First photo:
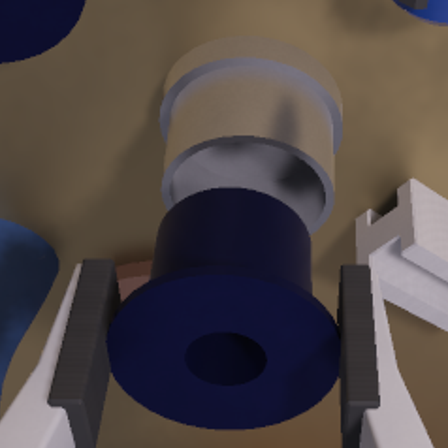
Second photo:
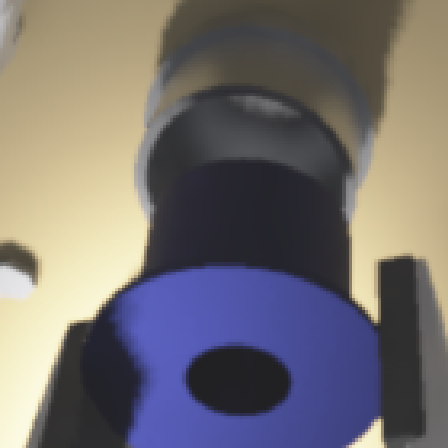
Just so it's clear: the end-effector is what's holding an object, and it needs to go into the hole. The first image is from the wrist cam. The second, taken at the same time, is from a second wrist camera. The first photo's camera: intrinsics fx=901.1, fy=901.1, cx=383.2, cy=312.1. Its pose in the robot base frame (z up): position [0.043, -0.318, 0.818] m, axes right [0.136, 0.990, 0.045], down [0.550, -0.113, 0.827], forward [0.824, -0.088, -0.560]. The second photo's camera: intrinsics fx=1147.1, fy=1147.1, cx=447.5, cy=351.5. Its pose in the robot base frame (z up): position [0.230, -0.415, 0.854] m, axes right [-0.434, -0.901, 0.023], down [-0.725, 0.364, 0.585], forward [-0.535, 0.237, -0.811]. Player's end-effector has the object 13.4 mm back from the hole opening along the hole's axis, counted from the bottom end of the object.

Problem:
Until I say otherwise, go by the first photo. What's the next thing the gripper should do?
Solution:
Swing the object's back end 10° further from the camera, pivoting on its leading end. Move the object 2 mm to the right and 1 mm further from the camera. Then guide it straight in.
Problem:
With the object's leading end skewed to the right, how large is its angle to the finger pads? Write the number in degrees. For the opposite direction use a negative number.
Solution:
0
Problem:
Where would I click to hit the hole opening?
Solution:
(248, 197)
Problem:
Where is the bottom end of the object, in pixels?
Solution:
(235, 248)
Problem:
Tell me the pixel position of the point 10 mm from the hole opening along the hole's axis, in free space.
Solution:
(246, 238)
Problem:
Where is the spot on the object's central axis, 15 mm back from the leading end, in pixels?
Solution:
(230, 306)
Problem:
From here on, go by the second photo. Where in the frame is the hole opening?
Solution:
(246, 188)
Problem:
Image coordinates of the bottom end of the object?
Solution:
(251, 239)
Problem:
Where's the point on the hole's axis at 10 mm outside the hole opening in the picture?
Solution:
(238, 222)
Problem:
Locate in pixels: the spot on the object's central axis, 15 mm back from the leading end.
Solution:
(244, 313)
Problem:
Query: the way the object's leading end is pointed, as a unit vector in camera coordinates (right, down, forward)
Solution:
[-0.06, -0.72, 0.70]
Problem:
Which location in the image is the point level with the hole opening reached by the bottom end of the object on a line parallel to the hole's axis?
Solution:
(261, 193)
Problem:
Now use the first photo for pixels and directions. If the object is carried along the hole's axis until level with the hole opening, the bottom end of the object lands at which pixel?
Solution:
(238, 192)
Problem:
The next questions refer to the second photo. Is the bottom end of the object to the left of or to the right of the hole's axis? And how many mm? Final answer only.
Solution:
Right, 2 mm
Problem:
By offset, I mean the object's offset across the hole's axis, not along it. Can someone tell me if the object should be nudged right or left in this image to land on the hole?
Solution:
It should be nudged left.
